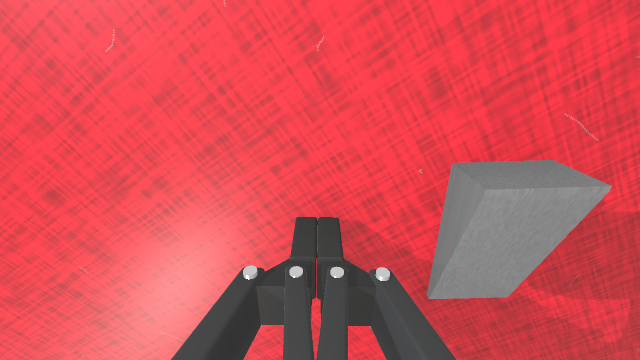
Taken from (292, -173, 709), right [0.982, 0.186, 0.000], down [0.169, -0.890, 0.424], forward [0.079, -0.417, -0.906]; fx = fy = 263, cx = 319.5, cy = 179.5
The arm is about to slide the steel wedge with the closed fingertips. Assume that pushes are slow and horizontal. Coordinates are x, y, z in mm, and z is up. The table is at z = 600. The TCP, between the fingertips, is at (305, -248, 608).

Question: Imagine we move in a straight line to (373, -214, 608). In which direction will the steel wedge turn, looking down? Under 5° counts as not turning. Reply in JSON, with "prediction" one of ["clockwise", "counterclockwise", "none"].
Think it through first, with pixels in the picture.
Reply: The push goes from (317, 235) to (485, 198).
In the picture, it goes mostly right.
The center of mass is at (497, 229).
The push's line passes above the center of mass.
Pushing right, above the center of mass, turns it clockwise.
Answer: {"prediction": "clockwise"}
